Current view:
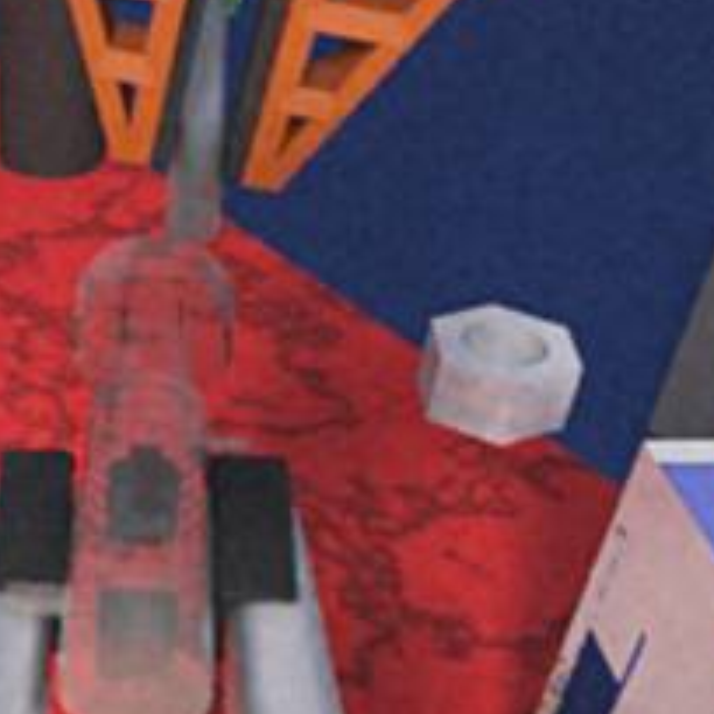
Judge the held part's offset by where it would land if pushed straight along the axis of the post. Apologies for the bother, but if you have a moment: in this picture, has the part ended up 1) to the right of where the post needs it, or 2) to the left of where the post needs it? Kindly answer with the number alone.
2
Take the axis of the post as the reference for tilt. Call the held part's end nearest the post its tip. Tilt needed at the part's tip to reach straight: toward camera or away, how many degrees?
Toward, 3°
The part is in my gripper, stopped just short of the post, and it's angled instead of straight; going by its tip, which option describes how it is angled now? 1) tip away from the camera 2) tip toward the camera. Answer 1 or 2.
1
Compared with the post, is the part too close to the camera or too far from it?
Too far
